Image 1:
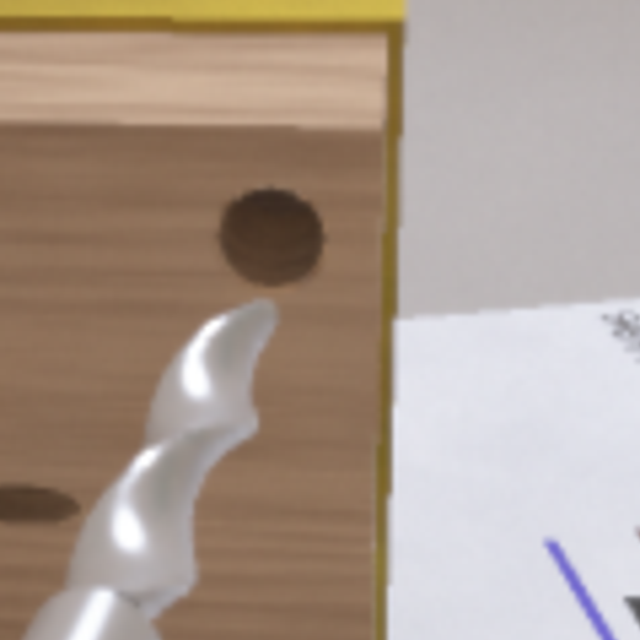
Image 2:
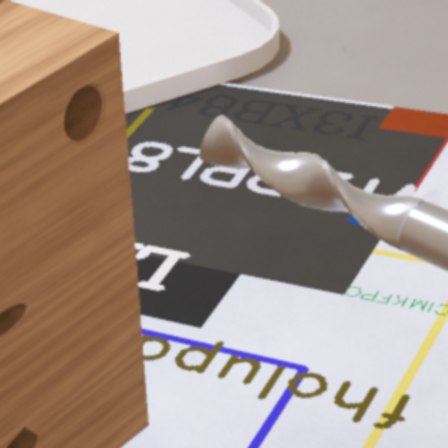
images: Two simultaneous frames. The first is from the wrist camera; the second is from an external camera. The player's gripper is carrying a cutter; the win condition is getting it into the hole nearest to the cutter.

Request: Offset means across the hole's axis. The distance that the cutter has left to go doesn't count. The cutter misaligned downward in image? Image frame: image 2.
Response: No
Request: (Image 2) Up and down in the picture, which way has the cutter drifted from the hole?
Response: Up
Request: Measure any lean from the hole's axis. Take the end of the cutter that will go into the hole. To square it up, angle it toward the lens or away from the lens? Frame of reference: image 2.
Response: Toward the lens
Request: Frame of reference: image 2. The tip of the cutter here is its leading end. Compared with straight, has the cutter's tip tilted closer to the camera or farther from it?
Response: Farther from the camera.
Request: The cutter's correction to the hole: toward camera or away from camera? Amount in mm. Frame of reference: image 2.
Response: Away from camera, 3.3 mm.
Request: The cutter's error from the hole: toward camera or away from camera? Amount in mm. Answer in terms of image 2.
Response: Toward camera, 3.3 mm.
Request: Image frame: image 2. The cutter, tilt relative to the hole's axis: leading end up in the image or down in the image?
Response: up
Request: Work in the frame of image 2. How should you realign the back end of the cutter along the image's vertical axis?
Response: Tilt it up
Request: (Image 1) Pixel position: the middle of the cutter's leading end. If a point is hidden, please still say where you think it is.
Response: (241, 335)
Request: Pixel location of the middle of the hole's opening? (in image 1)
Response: (270, 240)
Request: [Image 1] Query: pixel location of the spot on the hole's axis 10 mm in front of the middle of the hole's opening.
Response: (264, 271)
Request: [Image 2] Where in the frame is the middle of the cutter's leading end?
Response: (211, 137)
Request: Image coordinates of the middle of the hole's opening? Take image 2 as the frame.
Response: (85, 114)
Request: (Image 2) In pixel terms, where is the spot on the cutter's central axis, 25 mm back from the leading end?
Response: (294, 174)
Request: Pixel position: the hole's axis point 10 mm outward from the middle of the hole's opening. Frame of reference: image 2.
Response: (116, 124)
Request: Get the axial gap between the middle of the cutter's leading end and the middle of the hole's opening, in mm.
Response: 39.2
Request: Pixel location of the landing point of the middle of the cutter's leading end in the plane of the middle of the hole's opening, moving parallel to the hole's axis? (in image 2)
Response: (83, 94)
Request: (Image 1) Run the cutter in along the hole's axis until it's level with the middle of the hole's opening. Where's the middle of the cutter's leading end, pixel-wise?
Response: (269, 201)
